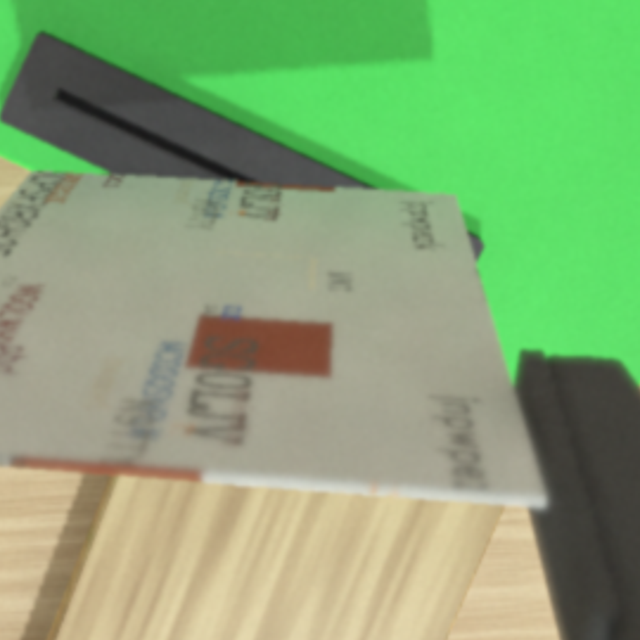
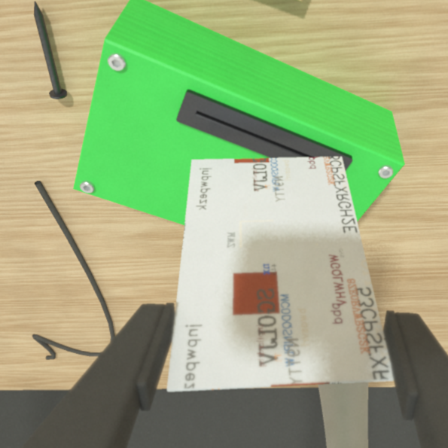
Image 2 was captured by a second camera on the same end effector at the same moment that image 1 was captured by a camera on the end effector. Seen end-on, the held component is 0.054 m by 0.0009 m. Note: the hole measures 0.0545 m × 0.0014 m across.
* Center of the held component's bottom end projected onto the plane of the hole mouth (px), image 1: [239, 168]
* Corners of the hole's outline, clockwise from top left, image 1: [66, 93], [421, 260], [416, 268], [61, 102]
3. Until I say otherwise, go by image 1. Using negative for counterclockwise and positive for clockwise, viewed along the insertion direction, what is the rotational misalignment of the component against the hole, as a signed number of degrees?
-23.7°
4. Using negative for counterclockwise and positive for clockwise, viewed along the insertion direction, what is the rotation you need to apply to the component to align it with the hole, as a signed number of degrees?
+23.7°
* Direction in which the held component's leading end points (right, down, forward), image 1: [0.10, -0.17, 0.98]
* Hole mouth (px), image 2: [267, 140]
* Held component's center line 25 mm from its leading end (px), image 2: [270, 207]
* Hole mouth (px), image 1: [243, 182]
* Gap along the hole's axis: 8.4 mm
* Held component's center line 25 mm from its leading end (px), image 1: [226, 239]
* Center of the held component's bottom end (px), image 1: [241, 185]
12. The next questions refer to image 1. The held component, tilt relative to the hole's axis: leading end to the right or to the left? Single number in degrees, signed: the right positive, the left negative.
5.0
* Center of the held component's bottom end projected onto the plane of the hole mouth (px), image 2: [268, 145]
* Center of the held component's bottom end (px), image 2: [267, 158]
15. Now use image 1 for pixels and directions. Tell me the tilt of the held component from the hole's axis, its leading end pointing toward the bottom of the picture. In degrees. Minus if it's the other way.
0.9
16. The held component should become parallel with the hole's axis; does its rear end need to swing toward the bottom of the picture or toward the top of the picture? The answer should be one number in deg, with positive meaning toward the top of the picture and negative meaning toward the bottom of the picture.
-0.9
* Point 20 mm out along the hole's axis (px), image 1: [247, 225]
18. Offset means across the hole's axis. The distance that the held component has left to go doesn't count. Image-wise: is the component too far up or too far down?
Too far up
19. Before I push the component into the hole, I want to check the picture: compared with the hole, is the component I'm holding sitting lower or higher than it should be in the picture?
higher
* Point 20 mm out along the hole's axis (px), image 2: [264, 175]
